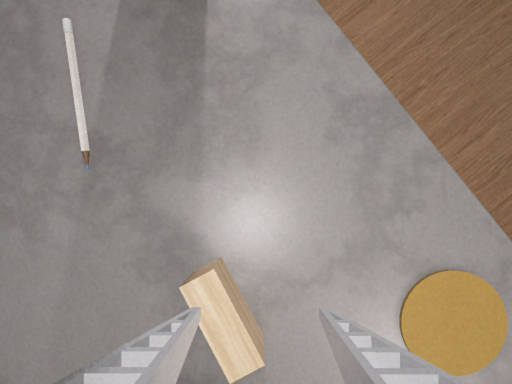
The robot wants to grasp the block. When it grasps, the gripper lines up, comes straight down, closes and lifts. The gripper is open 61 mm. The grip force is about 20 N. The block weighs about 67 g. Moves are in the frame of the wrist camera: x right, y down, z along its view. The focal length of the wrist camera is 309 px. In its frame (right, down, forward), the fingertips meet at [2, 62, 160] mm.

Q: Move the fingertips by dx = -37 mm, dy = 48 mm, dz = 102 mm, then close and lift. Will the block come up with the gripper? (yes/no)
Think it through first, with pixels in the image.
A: Open fingertips: [179, 321] and [250, 322]
Their height above the table: 15 mm
Way in: a finger hits the block at [249, 343].
Answer: no

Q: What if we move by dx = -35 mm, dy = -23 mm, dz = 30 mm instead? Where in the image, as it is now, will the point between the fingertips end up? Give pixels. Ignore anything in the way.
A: [202, 255]

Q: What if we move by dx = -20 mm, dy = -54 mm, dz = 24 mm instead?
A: [225, 206]

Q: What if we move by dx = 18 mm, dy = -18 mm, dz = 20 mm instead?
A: [290, 267]

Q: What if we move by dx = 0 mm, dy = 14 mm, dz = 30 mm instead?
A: [259, 315]
